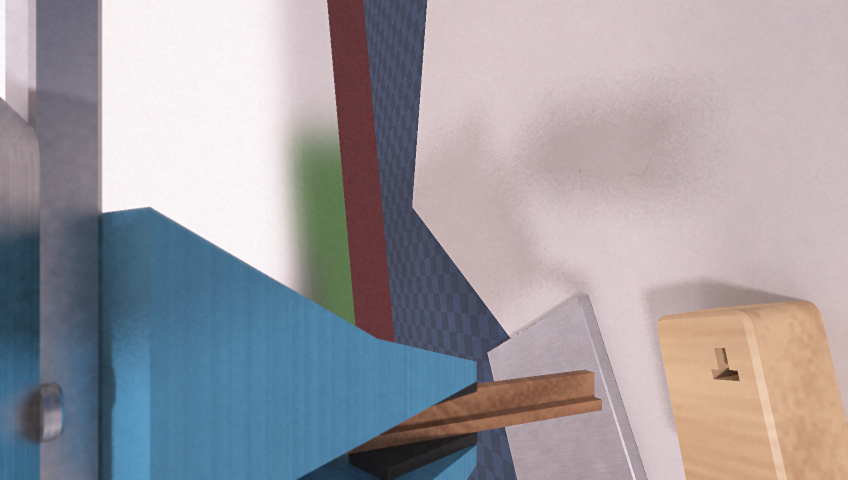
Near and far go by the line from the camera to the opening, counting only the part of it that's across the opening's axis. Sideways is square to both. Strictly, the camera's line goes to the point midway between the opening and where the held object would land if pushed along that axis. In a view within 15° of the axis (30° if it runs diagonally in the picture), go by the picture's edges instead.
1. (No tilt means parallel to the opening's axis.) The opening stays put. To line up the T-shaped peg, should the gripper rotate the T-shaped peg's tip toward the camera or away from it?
Rotate the tip 7° toward the camera.
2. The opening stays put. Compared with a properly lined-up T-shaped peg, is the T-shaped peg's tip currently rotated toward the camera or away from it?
The tip is rotated 7° away from the camera.
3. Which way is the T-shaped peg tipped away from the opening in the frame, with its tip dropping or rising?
dropping
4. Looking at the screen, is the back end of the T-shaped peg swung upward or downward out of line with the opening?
upward
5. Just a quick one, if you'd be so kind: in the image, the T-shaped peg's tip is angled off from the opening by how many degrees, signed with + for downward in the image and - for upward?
+2°
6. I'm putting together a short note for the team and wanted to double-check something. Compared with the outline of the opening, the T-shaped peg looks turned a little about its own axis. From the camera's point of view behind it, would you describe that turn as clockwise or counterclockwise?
Clockwise
